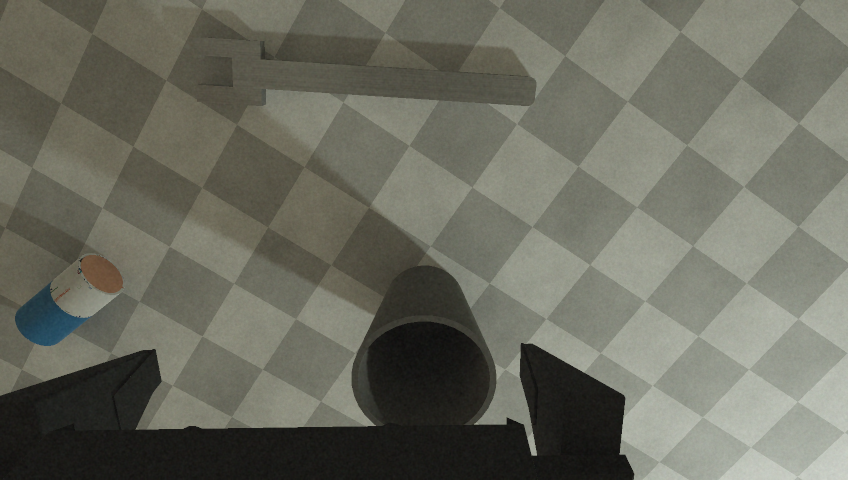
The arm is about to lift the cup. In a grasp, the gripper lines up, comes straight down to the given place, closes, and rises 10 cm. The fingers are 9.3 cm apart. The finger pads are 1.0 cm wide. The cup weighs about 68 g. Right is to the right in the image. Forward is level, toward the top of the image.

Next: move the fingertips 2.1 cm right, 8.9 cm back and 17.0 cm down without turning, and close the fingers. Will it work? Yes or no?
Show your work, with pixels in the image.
Open fingertips: (344, 346) and (504, 343)
Their height above the table: 6.2 cm
Way in: clear.
The fingers overlap it by 3.6 cm from their tips.
Width at the pads: 7.4 cm
Once gripped, the pads press on it head-on.
Weight: about 68 g
Center of mass: (424, 334), 0.1 cm horizontally from the middle of where it's gripped
The pads can hold that.
Answer: Yes
